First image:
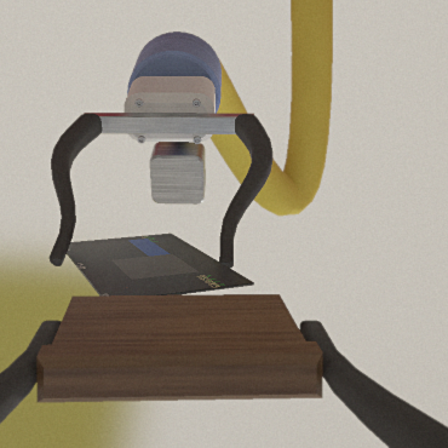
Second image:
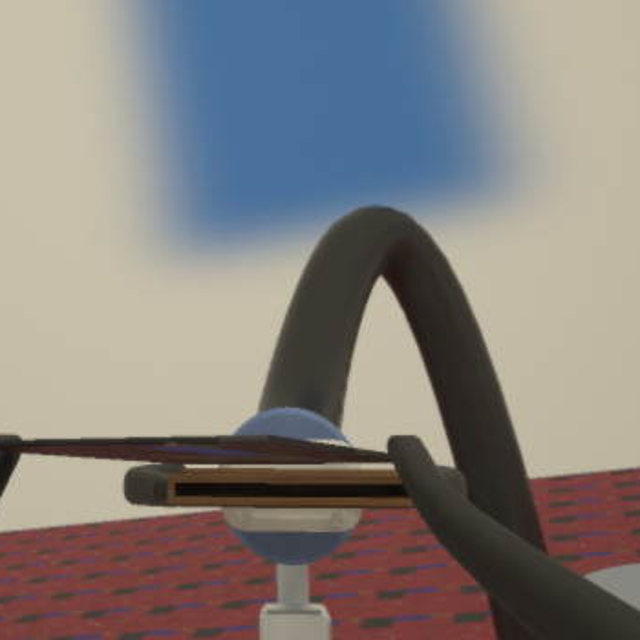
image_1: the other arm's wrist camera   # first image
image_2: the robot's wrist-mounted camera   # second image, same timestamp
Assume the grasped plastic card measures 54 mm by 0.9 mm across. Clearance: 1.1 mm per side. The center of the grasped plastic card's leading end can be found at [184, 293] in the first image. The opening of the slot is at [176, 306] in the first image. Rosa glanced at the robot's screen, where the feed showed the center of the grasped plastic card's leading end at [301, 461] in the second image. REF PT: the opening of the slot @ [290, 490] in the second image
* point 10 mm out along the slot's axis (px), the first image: [175, 295]
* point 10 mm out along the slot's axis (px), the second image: [289, 490]
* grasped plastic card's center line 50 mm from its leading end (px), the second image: [199, 452]
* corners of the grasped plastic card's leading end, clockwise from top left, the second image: [194, 460], [420, 458], [420, 463], [194, 464]
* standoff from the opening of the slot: 29.5 mm
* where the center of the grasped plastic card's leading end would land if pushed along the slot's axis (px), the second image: [302, 463]
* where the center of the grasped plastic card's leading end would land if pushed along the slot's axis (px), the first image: [187, 327]

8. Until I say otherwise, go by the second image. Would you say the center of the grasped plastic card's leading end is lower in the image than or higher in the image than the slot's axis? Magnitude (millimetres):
higher, 6.0 mm

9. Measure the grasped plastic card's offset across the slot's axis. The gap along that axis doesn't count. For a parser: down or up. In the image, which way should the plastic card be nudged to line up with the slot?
down

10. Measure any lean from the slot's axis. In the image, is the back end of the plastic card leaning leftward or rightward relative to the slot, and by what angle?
Leftward, 19°

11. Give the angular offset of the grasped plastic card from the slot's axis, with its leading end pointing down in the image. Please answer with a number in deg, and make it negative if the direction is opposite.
1

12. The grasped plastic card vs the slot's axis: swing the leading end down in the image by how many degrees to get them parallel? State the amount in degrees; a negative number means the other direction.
-1

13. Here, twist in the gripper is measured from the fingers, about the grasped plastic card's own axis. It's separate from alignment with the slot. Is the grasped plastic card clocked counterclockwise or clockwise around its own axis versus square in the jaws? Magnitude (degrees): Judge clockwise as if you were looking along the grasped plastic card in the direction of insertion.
0 degrees

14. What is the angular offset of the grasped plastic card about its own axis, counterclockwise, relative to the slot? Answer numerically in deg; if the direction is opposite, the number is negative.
0

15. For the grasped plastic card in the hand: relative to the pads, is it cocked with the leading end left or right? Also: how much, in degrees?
right, 26 degrees
